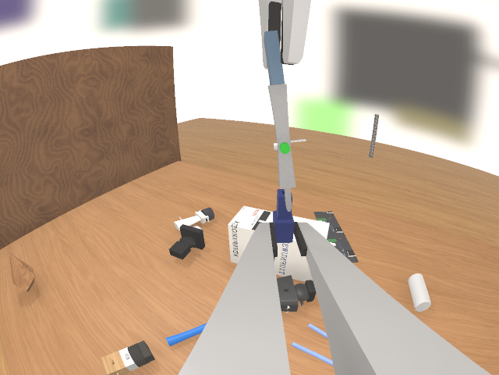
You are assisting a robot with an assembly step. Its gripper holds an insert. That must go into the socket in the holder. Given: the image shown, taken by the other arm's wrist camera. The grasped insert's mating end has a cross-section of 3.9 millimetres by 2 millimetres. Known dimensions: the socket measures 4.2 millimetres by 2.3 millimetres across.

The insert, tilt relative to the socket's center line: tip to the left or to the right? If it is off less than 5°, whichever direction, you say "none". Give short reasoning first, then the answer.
Tip at (288, 210)
50 mm back along its center line: (275, 70)
If it were straight, that would be at (293, 70)
The difference has a component of 18.0 px to the left
At about 3.13 px/mm, that's 18.0 / 3.13 = 5.8 mm
Its rear end leans asin(5.8 / 50) = 7° that way, so its tip points to the right
Answer: right
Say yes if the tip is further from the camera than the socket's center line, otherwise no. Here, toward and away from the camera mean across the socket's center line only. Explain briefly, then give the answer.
Tip at (288, 210), socket at (284, 192)
Gap along the axis ≈ 0.6 mm
Pushed straight in, it lands at (288, 212)
Its miss has a component of 19.3 px nearer to the camera
Scale that way ≈ 1.07 px/mm
Offset = 19.3 / 1.07 = 18.0 mm
Answer: no
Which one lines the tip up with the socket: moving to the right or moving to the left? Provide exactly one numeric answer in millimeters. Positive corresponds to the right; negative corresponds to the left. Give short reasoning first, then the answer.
Tip at (288, 210), socket at (284, 192)
Gap along the axis ≈ 0.6 mm
Pushed straight in, it lands at (288, 212)
Its miss has a component of 5.2 px to the right
Scale that way ≈ 2.41 px/mm
Offset = 5.2 / 2.41 = 2.2 mm
Answer: -2.2
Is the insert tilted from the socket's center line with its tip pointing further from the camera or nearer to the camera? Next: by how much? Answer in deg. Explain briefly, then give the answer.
If it were straight, the insert would be seen about 62° from end-on
It's seen about 61° from end-on
Its rear end leans 62 - 61 = 1° nearer to the camera, so its tip points further from the camera
Answer: 1° further
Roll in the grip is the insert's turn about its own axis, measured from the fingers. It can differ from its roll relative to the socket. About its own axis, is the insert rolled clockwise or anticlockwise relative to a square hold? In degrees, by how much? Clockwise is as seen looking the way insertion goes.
Hard to tell from this view: probably between 52° clockwise and 7° clockwise. A closer look or another angle would help.
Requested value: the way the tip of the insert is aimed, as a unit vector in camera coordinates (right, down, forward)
[0.13, 0.91, 0.39]
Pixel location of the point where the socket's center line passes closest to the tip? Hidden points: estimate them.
(284, 191)
